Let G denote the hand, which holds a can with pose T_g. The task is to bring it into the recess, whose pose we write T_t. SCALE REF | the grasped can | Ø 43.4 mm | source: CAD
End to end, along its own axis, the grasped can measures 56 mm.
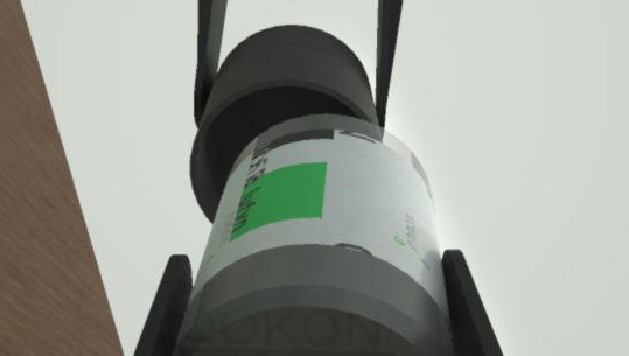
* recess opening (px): [288, 171]
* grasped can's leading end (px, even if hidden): [328, 202]
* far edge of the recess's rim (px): [288, 251]
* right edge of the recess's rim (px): [379, 172]
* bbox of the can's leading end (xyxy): [236, 119, 422, 277]
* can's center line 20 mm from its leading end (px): [323, 260]
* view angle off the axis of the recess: 26°
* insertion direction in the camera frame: [-0.03, -0.33, 0.94]
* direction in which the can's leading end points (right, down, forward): [0.04, -0.40, 0.92]
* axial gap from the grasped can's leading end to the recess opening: 27.6 mm
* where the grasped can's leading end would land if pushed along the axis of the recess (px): [326, 147]
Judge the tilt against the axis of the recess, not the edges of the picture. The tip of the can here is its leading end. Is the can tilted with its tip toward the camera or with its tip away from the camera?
It's tilted 4° with its tip toward the camera.
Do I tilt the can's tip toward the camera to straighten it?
No.
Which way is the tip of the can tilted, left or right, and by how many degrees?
Right, 4 degrees
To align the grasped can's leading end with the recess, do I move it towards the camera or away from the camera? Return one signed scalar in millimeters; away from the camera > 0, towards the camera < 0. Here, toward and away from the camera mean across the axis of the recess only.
6.6
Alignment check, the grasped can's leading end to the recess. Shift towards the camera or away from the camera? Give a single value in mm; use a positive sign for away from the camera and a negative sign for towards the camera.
6.6
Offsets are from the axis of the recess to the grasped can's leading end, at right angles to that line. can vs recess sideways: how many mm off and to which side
9.3 mm, right
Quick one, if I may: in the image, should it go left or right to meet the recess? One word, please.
left
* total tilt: 6°
